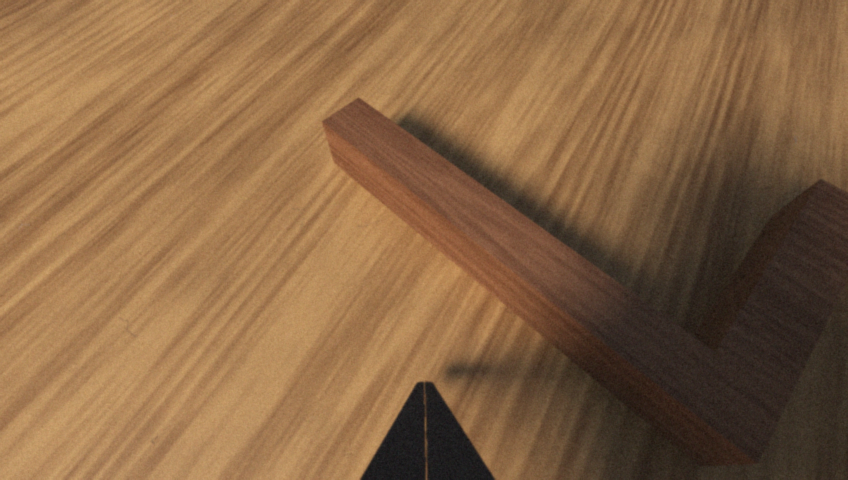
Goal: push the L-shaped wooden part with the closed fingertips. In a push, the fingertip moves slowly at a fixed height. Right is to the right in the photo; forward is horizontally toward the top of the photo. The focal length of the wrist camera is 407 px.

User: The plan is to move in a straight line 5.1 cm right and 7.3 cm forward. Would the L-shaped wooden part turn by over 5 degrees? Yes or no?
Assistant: Yes

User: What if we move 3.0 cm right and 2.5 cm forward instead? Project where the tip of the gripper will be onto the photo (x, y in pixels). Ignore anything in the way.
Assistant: (520, 306)
